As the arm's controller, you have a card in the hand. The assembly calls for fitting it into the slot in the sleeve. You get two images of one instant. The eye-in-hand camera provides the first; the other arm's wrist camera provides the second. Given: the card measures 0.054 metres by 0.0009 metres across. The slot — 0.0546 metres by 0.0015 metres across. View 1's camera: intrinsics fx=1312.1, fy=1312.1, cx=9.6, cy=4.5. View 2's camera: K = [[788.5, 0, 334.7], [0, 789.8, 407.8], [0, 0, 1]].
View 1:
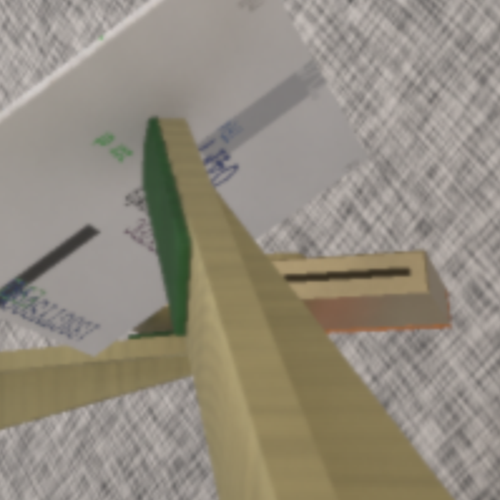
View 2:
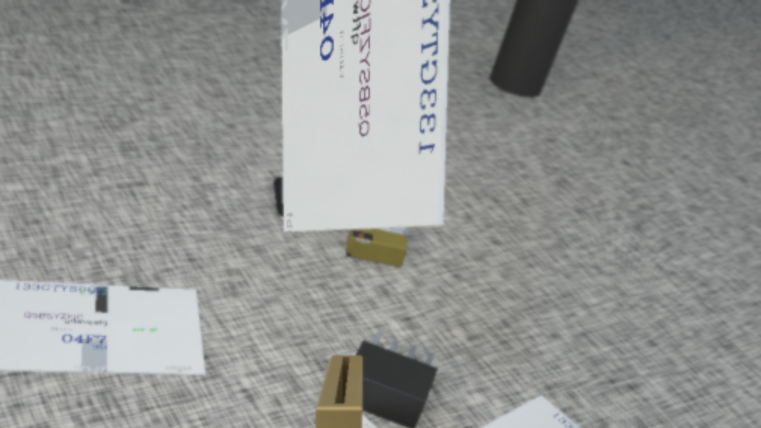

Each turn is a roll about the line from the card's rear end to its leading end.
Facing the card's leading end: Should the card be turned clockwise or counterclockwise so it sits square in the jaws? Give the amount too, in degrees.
32 deg counterclockwise

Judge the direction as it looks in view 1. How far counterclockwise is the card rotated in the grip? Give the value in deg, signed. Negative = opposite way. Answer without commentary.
32
